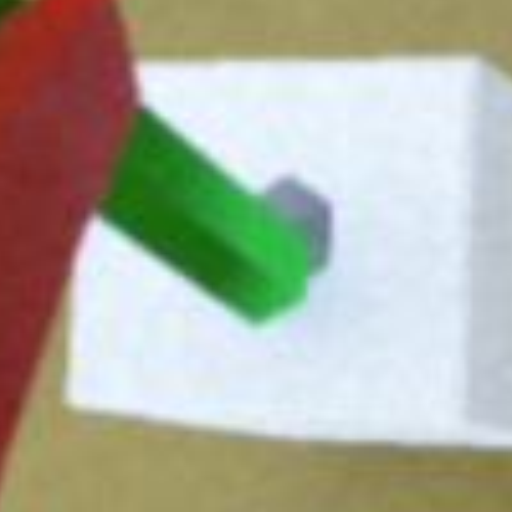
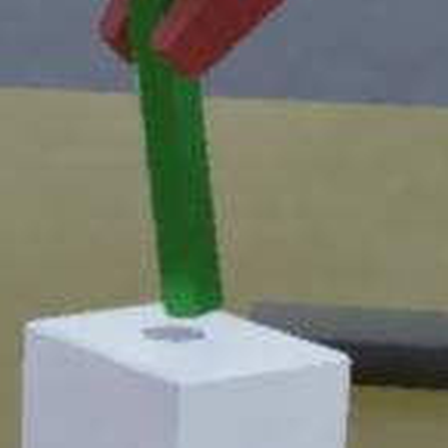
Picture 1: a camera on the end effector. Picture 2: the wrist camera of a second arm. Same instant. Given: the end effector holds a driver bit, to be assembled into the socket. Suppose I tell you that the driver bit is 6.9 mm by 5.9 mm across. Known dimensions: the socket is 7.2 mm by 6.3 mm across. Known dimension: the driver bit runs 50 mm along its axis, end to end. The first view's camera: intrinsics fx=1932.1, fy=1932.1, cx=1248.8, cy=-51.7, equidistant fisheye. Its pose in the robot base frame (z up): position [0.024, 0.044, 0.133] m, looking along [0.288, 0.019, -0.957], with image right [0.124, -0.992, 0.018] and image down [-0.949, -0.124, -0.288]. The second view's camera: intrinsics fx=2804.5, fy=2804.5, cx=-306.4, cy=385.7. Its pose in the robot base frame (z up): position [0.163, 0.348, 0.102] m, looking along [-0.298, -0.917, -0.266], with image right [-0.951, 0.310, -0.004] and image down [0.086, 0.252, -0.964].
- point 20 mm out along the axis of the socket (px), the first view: [107, 168]
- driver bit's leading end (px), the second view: [193, 309]
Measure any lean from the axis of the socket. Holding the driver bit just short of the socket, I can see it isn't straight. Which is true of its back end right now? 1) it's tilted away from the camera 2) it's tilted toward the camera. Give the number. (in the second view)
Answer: 2
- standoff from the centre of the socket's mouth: 2 mm
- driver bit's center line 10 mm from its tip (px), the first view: [185, 211]
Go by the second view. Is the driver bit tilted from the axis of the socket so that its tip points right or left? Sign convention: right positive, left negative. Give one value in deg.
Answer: +8
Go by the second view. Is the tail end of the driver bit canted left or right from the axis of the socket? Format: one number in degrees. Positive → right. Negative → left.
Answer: -8
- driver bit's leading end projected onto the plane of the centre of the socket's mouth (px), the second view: [192, 330]
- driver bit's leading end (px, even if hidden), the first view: [266, 272]
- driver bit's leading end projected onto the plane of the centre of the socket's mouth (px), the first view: [284, 277]
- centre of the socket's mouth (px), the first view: [285, 233]
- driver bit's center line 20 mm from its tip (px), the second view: [172, 122]
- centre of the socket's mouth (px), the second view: [173, 333]
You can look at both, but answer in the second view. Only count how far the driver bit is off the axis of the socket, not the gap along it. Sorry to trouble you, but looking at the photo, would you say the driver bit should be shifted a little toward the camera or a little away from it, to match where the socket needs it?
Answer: toward
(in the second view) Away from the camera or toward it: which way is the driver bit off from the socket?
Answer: away
